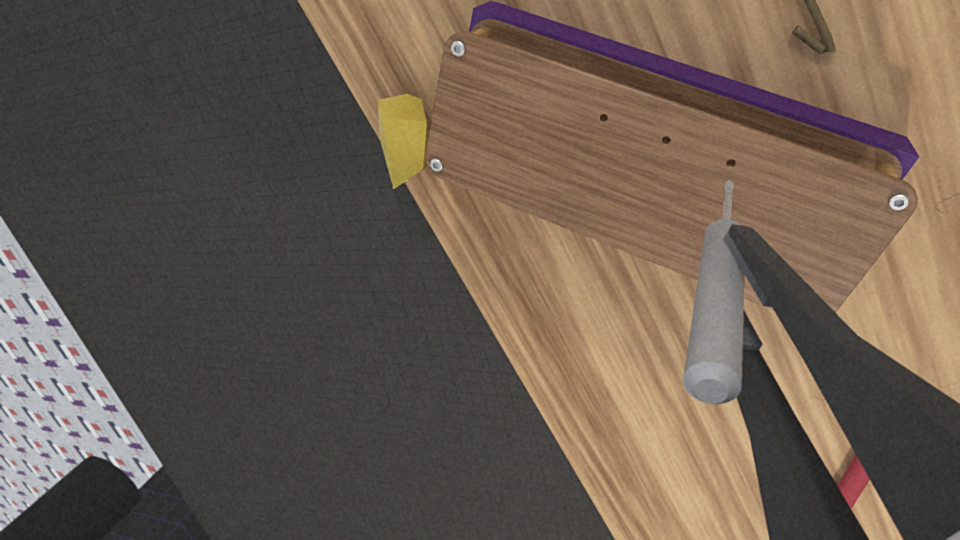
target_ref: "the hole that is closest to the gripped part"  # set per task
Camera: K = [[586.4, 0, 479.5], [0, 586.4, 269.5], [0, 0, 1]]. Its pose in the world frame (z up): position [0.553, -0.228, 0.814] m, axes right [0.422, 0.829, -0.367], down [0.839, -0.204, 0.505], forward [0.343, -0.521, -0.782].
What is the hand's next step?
It's lined up and straight, so guide it straight in.
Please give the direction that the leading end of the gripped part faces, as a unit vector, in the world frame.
[0.00, 0.00, -1.00]
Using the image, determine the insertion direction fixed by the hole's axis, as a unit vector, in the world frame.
[0.00, 0.00, -1.00]
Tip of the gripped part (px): (729, 180)
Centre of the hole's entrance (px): (731, 163)
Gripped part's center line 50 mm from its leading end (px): (722, 266)
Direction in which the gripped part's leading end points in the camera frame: [0.37, -0.50, 0.78]
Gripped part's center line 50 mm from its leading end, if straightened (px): (722, 266)
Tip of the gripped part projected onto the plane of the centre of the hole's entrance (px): (731, 163)
